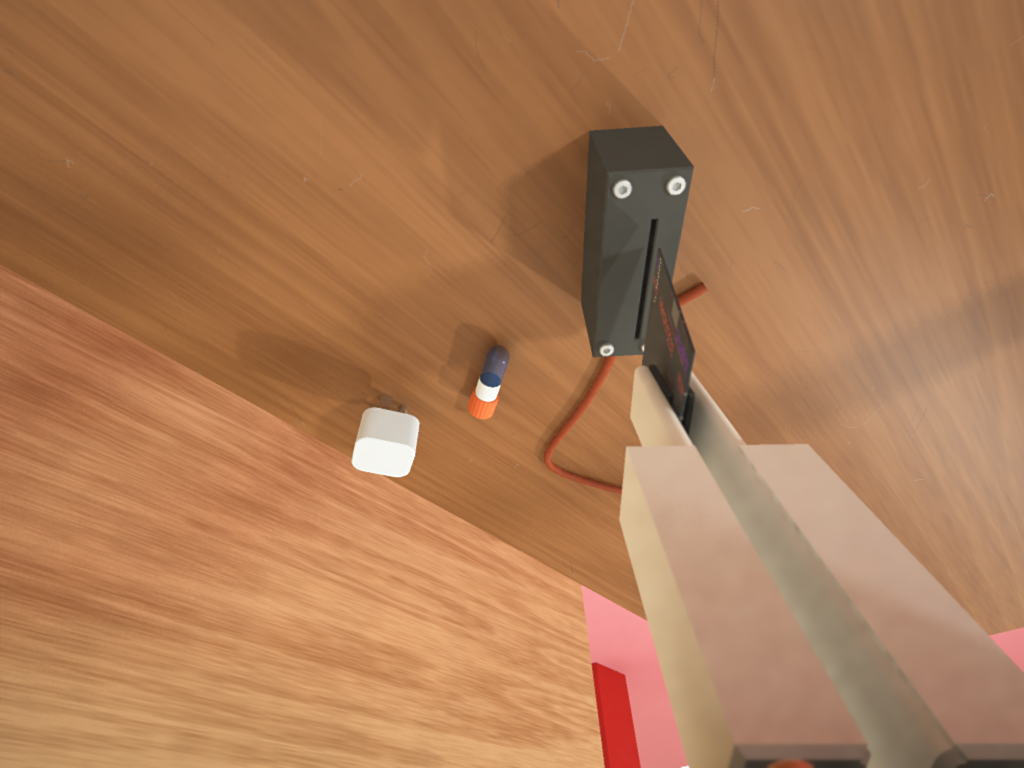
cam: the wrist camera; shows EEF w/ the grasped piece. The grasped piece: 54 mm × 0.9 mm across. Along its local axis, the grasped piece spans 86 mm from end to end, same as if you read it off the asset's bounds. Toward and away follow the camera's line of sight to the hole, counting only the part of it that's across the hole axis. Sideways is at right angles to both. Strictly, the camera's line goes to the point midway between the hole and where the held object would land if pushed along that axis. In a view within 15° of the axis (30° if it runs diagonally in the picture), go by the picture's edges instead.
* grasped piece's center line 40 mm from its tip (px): (658, 364)
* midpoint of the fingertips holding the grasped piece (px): (658, 392)

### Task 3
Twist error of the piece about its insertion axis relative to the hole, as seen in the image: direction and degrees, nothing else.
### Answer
clockwise 1.9°

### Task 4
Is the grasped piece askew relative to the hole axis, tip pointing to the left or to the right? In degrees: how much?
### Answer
right, 3.5 degrees

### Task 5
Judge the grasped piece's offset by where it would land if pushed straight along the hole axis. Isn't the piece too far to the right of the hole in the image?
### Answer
No

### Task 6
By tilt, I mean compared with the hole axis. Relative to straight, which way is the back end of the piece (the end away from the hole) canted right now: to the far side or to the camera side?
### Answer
Camera side

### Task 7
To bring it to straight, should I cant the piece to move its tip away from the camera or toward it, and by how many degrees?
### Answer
Tip toward the camera, 16.7°
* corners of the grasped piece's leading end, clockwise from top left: (657, 251), (659, 251), (642, 374), (640, 374)

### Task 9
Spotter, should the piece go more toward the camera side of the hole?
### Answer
Yes

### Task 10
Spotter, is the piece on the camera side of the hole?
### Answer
No
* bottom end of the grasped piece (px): (649, 316)
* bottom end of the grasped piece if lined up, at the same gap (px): (651, 301)
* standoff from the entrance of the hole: 11.5 mm
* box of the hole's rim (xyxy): [634, 220, 657, 339]
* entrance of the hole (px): (644, 285)
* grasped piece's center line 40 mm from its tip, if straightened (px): (676, 388)
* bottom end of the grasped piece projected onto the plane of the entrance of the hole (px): (643, 300)
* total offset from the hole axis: 7.0 mm
